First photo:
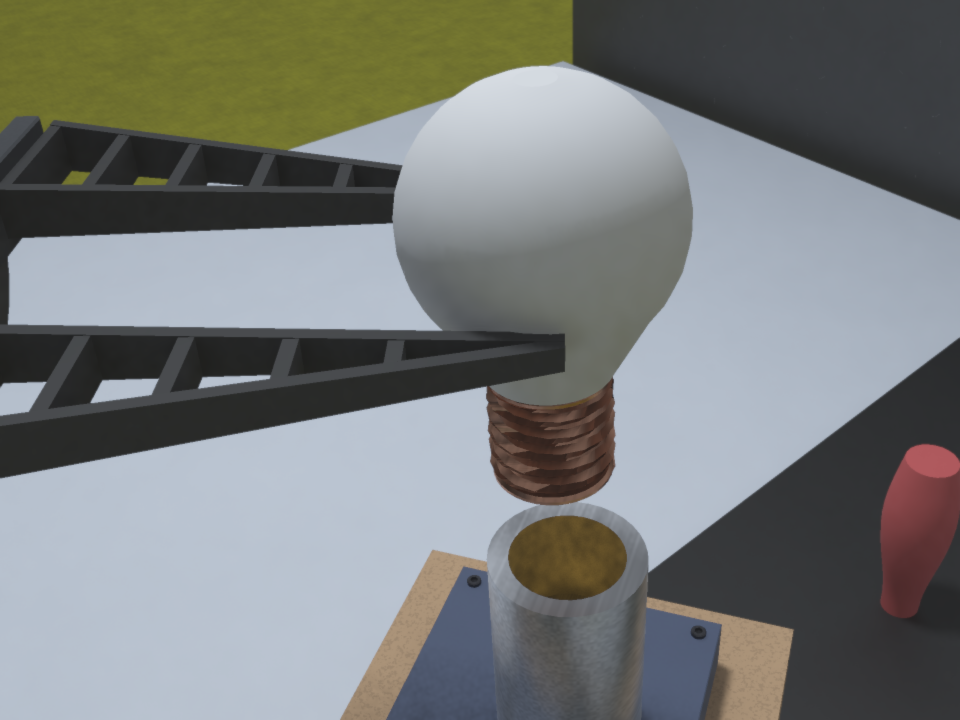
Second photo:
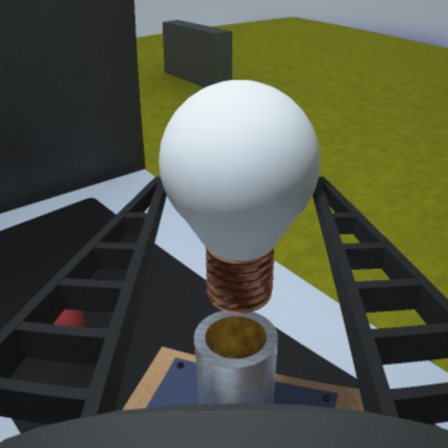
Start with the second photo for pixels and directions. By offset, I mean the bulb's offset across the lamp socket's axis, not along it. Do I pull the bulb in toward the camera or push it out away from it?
Push it out away from the camera, 2.8 mm.

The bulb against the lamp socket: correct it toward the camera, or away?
away

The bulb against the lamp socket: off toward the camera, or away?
toward the camera

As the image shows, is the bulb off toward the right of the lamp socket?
Yes

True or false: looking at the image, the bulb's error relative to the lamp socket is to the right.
True
